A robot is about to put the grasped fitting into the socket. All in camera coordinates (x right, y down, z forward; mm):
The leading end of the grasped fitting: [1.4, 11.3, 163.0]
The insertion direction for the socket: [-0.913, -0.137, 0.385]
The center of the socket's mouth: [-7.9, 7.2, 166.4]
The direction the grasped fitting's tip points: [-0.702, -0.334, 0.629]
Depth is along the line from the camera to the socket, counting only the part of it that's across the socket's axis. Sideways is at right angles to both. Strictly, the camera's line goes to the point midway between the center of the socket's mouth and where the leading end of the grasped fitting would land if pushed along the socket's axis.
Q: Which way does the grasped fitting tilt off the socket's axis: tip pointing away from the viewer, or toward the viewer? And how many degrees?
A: away, 17°
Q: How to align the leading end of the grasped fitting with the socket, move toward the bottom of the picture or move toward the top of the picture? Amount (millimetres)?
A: up, 2.6 mm
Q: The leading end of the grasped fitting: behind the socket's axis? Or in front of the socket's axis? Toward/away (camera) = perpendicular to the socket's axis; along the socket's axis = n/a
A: behind
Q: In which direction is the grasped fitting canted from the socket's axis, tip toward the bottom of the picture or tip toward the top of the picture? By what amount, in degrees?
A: up, 14°
